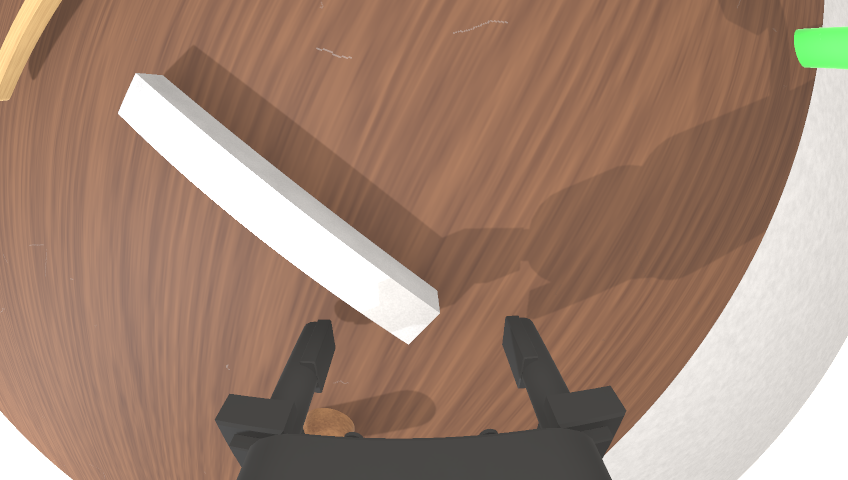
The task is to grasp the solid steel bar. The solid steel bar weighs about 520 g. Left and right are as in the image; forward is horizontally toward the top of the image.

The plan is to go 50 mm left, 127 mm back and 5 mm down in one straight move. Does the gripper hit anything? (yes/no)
yes
